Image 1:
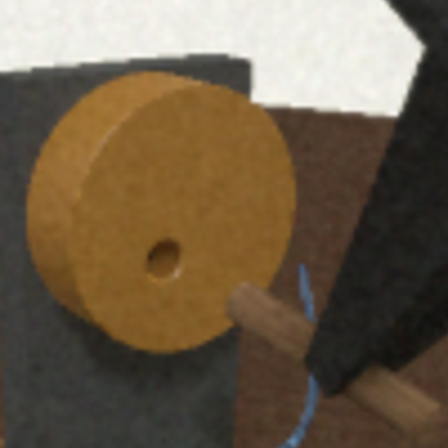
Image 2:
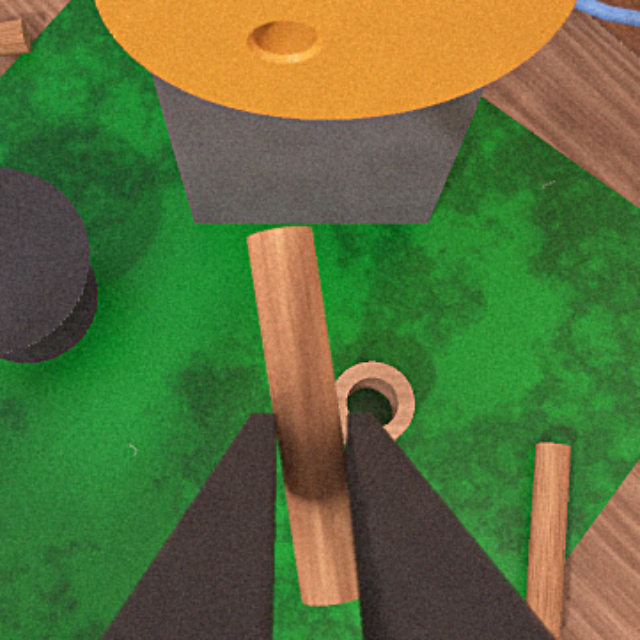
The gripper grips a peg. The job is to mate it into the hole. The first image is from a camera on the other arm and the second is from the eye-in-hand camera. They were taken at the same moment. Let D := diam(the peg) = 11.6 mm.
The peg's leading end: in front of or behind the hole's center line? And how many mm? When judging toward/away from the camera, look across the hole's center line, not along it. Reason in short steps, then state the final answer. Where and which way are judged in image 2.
Image 2: tip at [279, 233], hole at [284, 42]
Image 1: tip at [240, 301], hole at [165, 261]
Let g be the gap along the axis, d the offset away from image 2's camera, and s the offset to the right in image 2
s ≈ -0.9 mm
In image 2 it looks 31.5 mm out along the axis: 0.86 g + 0.52 d = 31.5
In image 1 it looks 0.5 mm across the axis (down is positive): 0.86 d - 0.51 s = 0.5
Solving: g = 36.6 mm, d = 0.0 mm
Answer: 0.0 mm

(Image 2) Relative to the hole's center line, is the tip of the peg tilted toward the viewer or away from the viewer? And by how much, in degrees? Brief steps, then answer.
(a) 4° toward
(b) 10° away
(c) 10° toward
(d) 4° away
If it were straight, the peg would be seen about 70° from end-on
It's seen about 80° from end-on
Its tail end leans 80 - 70 = 10° away from the viewer, so its tip points toward the viewer
Answer: c

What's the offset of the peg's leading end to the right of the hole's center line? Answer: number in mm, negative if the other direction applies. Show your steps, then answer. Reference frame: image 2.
Tip at [279, 233], hole at [284, 42]
Gap along the axis ≈ 36.8 mm
Pushed straight in, it lands at [279, 42]
Its miss has a component of 5.1 px to the left
Scale that way ≈ 5.45 px/mm
Offset = 5.1 / 5.45 = 0.9 mm
Answer: -0.9

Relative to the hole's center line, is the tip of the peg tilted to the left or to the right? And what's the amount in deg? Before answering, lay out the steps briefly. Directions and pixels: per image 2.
Tip at [279, 233]
50 mm back along its center line: [321, 512]
If it were straight, that would be at [278, 518]
The difference has a component of 43.9 px to the right
At about 5.81 px/mm, that's 43.9 / 5.81 = 7.6 mm
Its tail end leans asin(7.6 / 50) = 9° that way, so its tip points to the left
Answer: 9° left
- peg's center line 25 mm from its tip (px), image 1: [309, 345]
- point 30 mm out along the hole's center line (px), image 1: [227, 292]
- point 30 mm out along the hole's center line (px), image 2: [284, 197]
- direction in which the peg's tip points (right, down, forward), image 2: [-0.15, -0.99, -0.01]
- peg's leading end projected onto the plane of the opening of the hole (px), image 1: [163, 261]

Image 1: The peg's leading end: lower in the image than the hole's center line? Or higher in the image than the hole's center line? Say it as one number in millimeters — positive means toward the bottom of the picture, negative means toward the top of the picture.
0.5
